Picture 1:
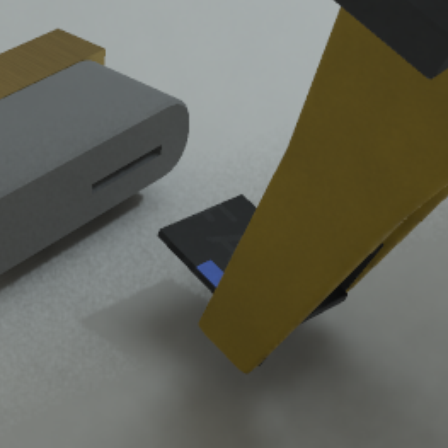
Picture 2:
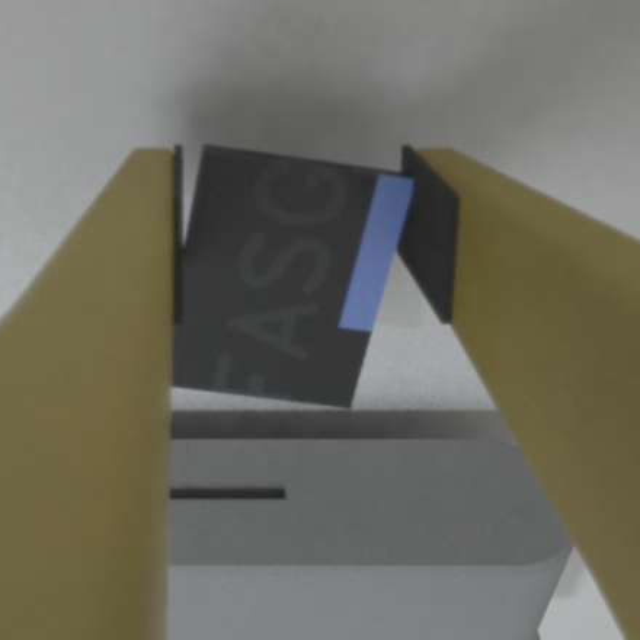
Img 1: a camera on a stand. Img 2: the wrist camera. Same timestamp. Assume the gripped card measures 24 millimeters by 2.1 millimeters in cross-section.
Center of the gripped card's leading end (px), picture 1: (200, 214)
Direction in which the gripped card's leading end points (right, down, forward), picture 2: [-0.16, 0.91, 0.38]
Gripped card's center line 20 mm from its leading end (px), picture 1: (264, 277)
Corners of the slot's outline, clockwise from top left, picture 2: (114, 482), (285, 482), (287, 499), (113, 499)
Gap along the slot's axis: 26 mm
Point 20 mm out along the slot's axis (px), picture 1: (196, 204)
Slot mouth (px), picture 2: (200, 490)

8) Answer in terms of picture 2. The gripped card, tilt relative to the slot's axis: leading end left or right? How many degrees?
Left, 8.2°

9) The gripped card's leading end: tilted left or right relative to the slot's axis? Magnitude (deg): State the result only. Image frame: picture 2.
Left, 8.2°
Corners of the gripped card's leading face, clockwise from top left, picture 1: (159, 228), (241, 193), (239, 200), (156, 235)
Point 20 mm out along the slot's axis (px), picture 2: (202, 400)
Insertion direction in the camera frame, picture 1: [-0.70, -0.34, 0.63]

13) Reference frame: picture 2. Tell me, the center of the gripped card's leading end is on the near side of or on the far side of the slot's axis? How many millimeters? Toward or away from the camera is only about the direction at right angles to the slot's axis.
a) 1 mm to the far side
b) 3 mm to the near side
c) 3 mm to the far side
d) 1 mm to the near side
b

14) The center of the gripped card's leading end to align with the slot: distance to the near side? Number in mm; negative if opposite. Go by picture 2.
-3

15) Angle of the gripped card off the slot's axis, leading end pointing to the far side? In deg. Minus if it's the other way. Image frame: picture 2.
-13.8

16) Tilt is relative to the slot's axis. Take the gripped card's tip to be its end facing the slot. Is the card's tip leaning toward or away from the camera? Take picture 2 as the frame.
It's leaning toward the camera.
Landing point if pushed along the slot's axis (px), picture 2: (246, 511)
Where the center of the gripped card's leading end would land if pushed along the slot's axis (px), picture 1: (109, 167)
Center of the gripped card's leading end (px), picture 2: (254, 392)
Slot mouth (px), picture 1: (127, 169)
